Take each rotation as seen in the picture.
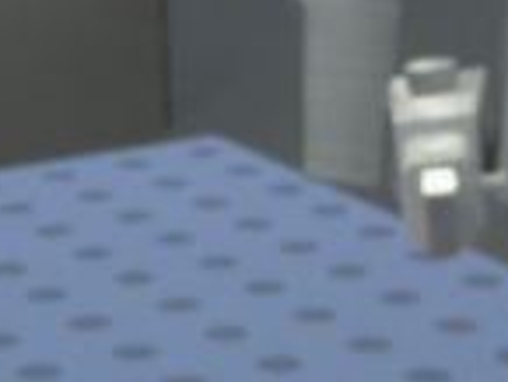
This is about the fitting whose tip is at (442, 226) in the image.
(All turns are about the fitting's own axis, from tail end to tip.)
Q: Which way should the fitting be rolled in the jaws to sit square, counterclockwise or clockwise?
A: clockwise
